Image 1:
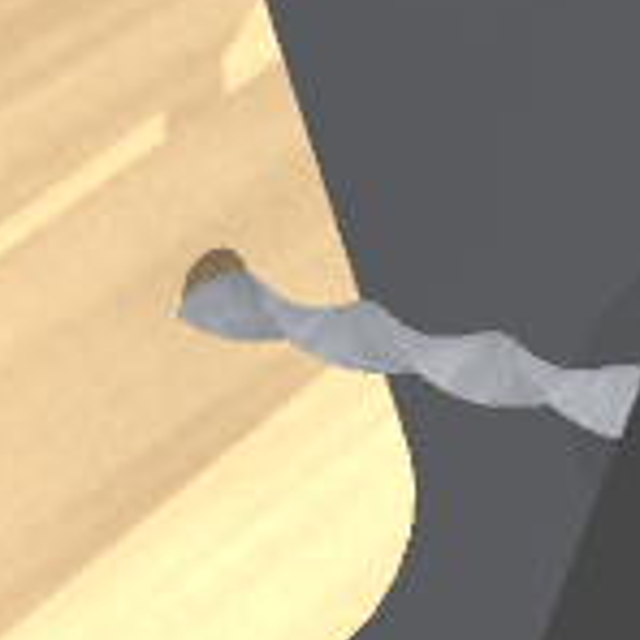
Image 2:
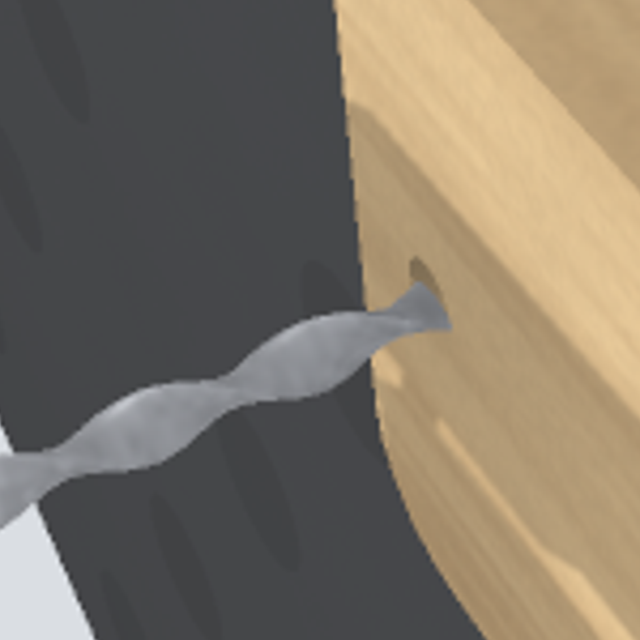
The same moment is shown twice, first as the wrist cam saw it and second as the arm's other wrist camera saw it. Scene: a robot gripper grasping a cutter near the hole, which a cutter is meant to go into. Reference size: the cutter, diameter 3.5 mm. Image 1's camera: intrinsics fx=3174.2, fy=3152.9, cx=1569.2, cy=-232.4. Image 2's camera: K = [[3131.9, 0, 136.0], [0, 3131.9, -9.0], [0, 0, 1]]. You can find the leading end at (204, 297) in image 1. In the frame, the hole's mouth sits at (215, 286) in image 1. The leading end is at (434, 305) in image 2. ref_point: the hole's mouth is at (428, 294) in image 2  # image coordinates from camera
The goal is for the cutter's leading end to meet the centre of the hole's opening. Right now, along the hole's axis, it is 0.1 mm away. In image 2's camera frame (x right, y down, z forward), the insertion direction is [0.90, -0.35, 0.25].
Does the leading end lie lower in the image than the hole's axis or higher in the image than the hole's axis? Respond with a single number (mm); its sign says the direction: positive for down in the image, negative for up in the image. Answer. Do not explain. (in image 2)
1

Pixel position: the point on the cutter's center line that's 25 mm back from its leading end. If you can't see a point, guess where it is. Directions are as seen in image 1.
(566, 386)

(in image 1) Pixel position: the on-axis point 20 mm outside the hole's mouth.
(499, 355)

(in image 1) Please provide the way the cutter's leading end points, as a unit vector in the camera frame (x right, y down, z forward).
[-0.89, -0.10, 0.45]

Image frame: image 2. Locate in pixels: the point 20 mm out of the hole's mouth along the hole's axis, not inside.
(58, 451)

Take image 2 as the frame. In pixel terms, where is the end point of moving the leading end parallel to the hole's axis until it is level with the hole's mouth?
(437, 304)

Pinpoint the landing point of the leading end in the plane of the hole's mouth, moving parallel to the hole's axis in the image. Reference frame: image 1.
(202, 296)
